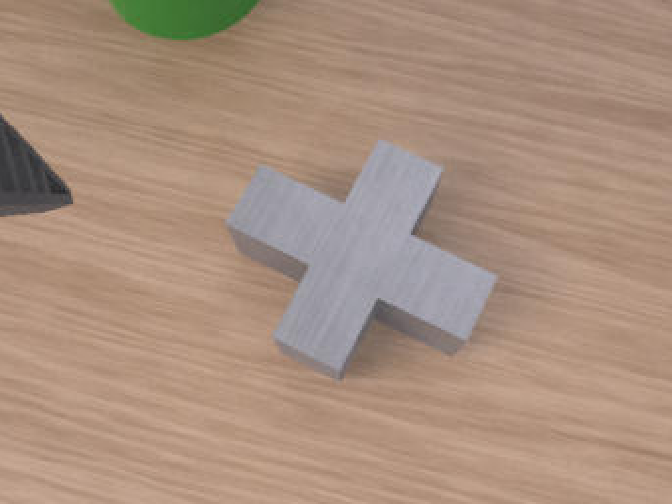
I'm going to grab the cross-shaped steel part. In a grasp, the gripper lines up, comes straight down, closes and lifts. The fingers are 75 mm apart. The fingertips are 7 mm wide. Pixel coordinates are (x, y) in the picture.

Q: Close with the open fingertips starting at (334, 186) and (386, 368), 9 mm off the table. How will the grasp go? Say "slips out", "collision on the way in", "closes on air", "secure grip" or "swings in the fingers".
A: secure grip
